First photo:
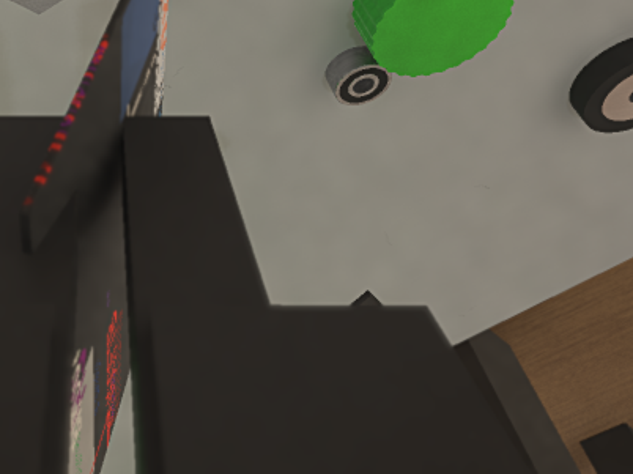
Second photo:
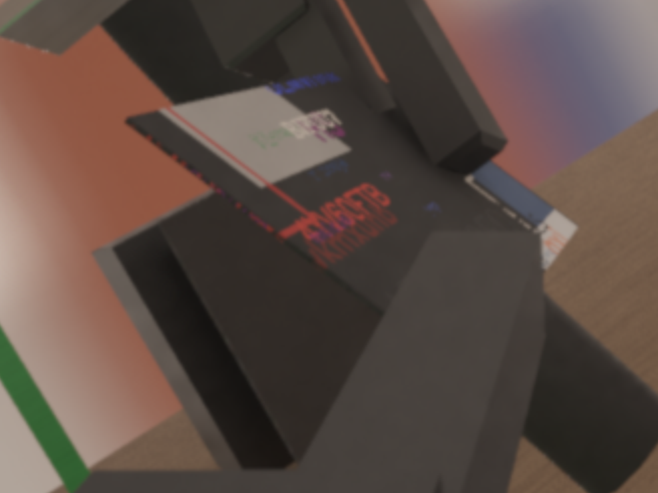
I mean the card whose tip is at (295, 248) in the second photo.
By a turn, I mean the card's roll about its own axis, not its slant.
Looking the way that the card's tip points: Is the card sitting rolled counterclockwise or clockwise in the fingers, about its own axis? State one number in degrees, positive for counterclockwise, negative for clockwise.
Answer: -17
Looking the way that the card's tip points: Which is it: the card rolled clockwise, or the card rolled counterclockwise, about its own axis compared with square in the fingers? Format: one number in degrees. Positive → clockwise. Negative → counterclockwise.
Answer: 17
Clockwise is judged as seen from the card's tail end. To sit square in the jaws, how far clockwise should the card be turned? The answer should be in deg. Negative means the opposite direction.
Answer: -17
